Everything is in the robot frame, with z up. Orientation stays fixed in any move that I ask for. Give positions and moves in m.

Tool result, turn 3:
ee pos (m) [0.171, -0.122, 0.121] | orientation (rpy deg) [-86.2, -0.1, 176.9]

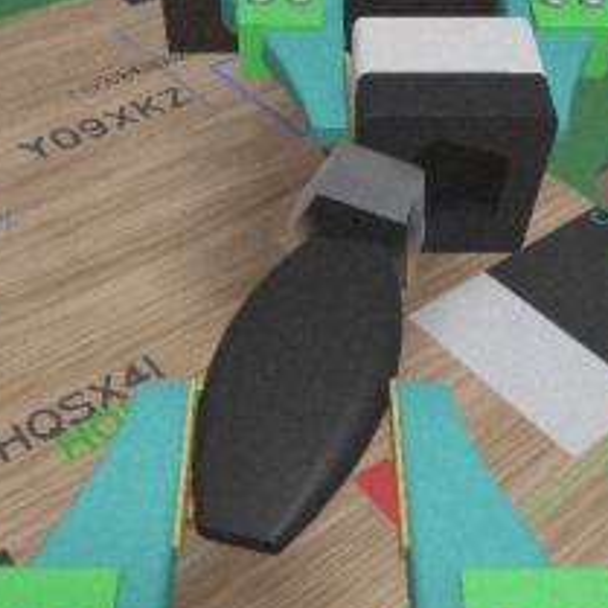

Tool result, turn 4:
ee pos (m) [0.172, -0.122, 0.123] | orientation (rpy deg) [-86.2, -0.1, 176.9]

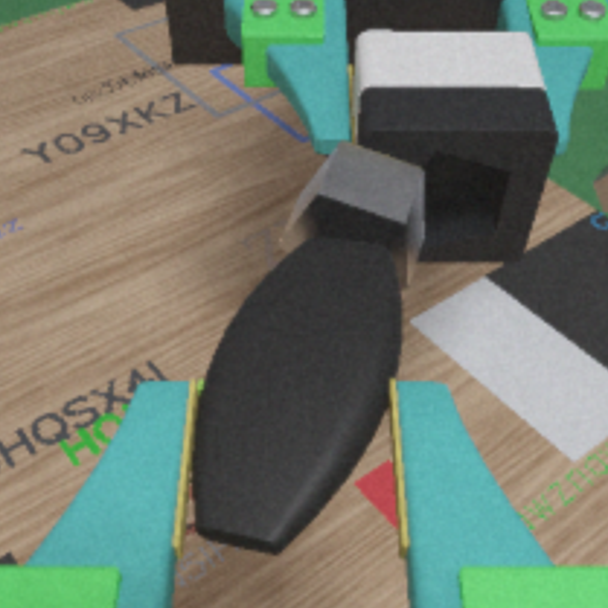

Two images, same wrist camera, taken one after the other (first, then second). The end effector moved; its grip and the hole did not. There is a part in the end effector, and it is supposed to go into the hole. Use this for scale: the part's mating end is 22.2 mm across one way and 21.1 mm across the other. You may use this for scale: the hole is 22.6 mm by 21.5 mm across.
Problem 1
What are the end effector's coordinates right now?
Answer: [0.172, -0.122, 0.123]
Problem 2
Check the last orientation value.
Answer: [-86.2, -0.1, 176.9]
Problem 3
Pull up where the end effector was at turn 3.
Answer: [0.171, -0.122, 0.121]
